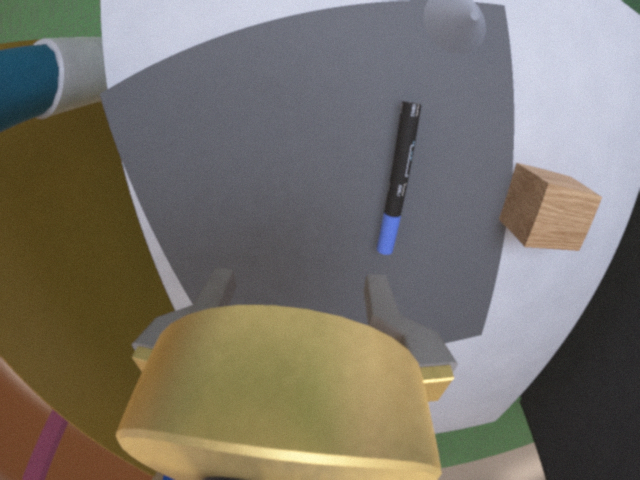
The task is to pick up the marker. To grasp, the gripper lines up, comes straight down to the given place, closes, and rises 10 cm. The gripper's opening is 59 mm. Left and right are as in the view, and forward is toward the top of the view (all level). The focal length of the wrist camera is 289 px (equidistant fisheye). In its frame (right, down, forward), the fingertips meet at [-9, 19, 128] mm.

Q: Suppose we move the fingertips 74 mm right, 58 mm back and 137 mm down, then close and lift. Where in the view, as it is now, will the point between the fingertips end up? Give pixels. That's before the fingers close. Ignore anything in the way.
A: [390, 236]

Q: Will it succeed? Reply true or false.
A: true

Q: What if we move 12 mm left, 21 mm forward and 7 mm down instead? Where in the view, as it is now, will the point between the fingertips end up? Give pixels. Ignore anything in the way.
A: [269, 233]

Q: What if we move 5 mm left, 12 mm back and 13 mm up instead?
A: [285, 321]
